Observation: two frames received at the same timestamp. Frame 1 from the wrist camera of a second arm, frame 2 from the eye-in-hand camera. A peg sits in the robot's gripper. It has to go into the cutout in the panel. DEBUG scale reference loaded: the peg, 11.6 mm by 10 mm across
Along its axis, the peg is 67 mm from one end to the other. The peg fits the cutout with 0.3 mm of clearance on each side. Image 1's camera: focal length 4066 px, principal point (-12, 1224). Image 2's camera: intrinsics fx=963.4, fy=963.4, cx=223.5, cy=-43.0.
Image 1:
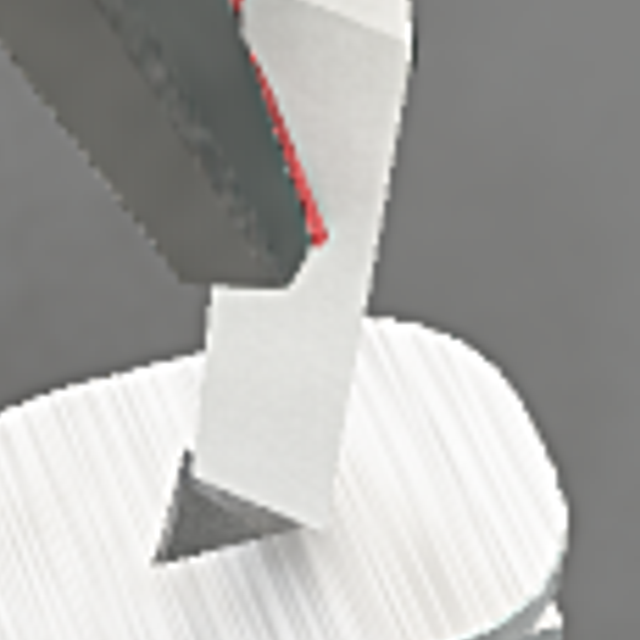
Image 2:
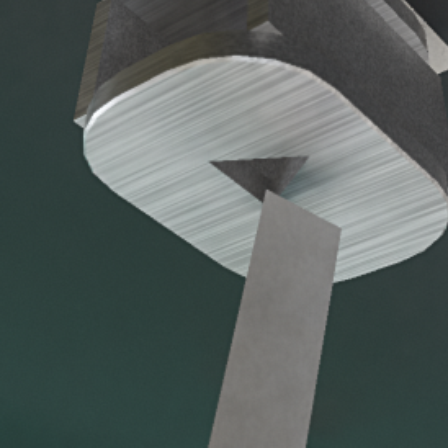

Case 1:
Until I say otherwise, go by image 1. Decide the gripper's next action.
Tilt the peg's rear end 3 degrees left and 13 degrees to the far side, pivoting on its leading end. Roll it 42 degrees counterclockwise, as seen from its rear end. Move the peg 4.9 mm left and 1.9 mm to the near side. Then push it straight in.

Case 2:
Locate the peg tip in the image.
(275, 469)

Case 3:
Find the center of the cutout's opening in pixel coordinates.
(213, 513)

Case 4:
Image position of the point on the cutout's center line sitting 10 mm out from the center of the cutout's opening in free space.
(213, 429)

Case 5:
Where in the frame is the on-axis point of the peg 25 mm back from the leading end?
(300, 307)

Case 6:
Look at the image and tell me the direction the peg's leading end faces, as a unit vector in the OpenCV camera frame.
[0.00, 0.30, 0.95]

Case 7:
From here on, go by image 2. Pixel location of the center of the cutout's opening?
(262, 175)

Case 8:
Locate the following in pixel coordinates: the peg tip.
(289, 215)

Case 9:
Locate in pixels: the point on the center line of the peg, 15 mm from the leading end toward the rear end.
(264, 335)

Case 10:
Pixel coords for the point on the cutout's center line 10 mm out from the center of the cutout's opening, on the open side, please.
(261, 248)

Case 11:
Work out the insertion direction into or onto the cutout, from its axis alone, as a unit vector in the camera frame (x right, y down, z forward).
[0.05, -0.68, 0.73]

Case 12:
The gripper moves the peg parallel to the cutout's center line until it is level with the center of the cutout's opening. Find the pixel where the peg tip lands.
(289, 195)

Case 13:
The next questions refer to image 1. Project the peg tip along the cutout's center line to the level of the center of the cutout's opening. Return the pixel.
(274, 495)

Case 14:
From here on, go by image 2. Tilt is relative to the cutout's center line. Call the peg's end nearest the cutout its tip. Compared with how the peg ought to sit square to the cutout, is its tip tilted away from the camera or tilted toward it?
Toward it

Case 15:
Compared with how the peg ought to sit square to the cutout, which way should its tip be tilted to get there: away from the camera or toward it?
Away from the camera
